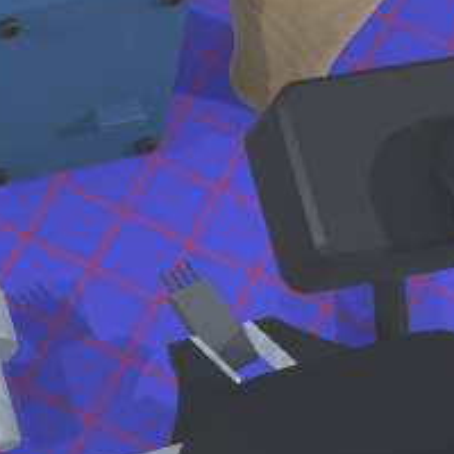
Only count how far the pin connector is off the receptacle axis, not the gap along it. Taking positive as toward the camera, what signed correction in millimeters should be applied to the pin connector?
+3 mm
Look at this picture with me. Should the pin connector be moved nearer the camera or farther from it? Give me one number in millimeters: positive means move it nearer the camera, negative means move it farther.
+3 mm
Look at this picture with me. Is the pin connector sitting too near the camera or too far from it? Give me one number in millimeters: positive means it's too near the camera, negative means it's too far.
-3 mm
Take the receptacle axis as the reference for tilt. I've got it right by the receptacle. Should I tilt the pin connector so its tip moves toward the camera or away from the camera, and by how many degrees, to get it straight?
Tip away from the camera, 8.4°
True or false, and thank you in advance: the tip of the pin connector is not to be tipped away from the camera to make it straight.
False
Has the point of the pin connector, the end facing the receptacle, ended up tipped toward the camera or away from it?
Toward the camera
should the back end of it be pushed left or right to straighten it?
left
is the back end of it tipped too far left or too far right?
right
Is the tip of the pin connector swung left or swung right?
It's swung left.
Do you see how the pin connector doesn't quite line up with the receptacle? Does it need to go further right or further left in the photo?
It needs to go further right.
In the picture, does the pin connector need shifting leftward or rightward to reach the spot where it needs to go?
It needs shifting rightward.
